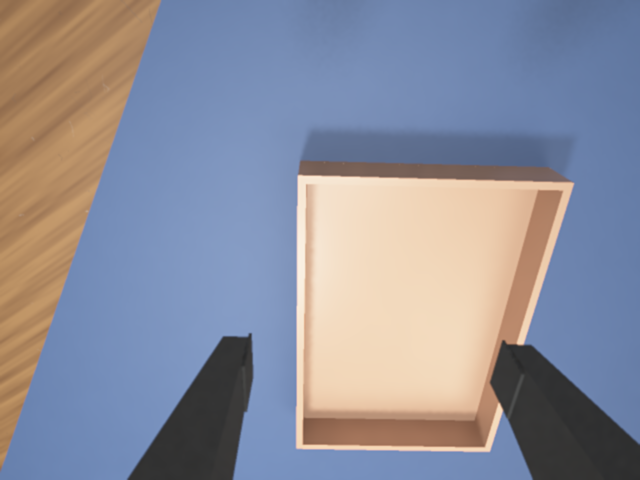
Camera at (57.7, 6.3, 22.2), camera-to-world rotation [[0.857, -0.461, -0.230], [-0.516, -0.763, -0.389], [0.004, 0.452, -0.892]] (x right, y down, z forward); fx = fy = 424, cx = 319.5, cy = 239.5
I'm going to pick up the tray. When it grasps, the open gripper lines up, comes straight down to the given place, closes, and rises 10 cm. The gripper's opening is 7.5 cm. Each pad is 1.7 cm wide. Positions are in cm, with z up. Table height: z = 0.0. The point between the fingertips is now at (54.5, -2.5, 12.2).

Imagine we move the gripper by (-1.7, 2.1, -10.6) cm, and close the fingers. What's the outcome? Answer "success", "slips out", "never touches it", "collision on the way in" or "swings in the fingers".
success
